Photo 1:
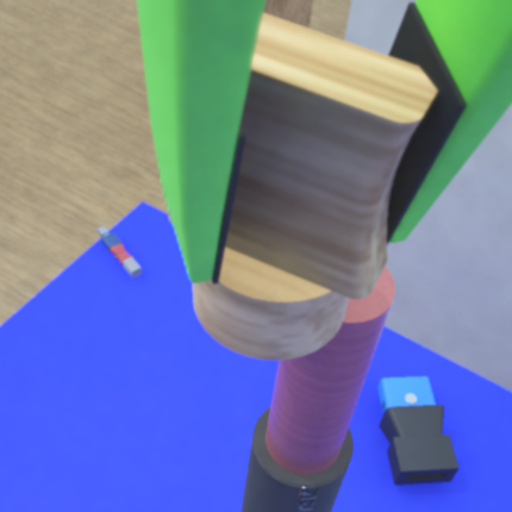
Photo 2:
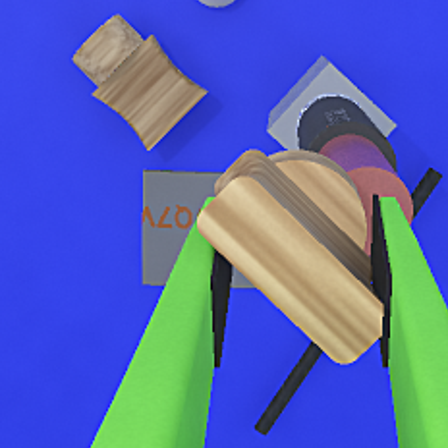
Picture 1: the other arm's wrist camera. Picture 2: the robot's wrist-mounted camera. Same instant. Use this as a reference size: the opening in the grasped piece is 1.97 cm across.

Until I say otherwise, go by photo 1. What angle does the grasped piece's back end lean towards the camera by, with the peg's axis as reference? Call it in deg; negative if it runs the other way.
0.6
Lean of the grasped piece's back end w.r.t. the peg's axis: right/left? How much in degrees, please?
0.8 degrees left
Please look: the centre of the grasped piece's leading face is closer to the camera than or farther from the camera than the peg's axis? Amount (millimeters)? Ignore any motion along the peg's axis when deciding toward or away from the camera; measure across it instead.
7.7 mm closer
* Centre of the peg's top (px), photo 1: (344, 282)
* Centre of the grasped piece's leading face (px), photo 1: (270, 298)
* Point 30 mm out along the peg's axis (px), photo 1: (379, 151)
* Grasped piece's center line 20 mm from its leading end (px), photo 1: (280, 216)
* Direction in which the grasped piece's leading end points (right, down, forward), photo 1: [-0.11, 0.61, 0.78]
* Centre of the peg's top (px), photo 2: (367, 211)
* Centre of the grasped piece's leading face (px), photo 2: (296, 214)
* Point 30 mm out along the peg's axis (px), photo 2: (381, 243)
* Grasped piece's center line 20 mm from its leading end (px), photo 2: (296, 235)
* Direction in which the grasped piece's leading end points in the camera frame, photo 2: [0.00, -0.23, 0.97]
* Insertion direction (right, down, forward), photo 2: [-0.02, -0.23, 0.97]
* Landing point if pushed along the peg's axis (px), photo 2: (296, 214)
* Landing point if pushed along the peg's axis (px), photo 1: (269, 299)
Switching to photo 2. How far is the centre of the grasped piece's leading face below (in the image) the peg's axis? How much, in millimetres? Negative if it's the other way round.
0.5
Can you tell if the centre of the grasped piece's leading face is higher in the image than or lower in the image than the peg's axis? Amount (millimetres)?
0.5 mm lower
